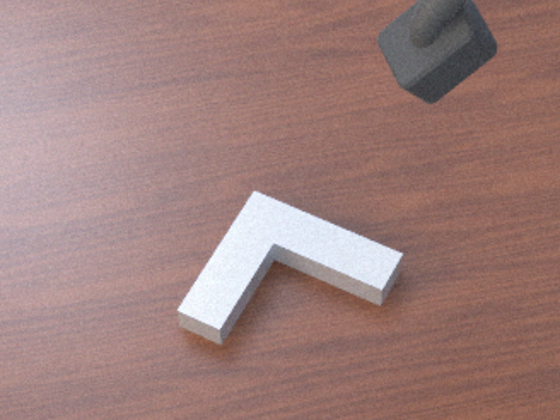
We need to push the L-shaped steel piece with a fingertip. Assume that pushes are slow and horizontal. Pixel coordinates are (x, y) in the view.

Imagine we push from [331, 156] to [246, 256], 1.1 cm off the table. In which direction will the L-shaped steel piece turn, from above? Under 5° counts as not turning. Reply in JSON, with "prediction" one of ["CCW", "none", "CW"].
{"prediction": "CCW"}
